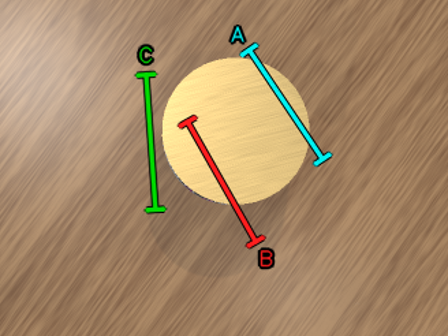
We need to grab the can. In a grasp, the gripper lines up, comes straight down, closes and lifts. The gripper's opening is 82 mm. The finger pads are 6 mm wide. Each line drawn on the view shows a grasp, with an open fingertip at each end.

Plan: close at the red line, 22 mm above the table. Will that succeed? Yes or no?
No
